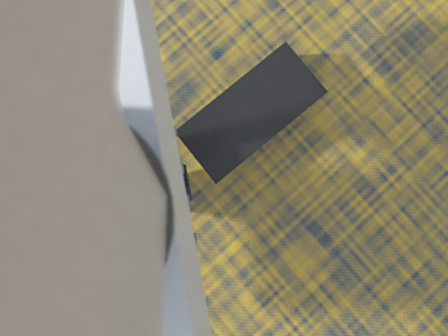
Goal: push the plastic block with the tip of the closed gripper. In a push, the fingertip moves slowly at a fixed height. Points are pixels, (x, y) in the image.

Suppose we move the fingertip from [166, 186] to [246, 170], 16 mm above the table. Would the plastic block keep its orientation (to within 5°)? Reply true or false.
false
